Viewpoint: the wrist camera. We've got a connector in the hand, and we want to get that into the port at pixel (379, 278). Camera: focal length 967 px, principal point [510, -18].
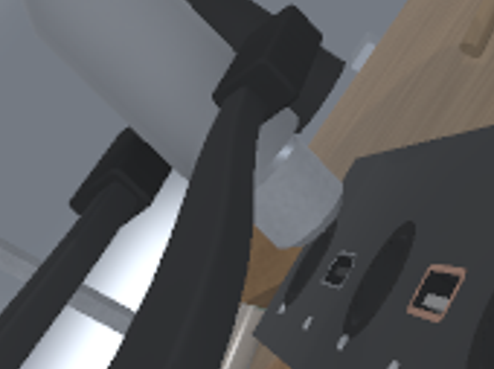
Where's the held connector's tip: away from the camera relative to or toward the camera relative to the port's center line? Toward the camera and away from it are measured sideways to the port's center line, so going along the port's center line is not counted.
Away

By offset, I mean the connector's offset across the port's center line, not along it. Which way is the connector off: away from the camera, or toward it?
away
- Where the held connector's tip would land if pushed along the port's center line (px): [372, 254]

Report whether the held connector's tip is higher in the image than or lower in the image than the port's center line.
Higher
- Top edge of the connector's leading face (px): [339, 199]
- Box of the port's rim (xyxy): [352, 235, 406, 323]

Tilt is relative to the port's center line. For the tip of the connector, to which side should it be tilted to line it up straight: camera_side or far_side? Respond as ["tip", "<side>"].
["tip", "camera_side"]

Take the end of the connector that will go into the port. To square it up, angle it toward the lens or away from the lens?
Toward the lens
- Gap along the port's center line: 10 mm
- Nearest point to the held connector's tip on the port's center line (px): [320, 243]
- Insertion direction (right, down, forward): [0.81, 0.55, 0.20]
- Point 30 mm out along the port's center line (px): [191, 168]
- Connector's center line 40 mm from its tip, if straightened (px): [76, 79]
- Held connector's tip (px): [317, 222]
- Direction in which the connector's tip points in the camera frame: [0.61, 0.74, 0.29]
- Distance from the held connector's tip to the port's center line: 11 mm
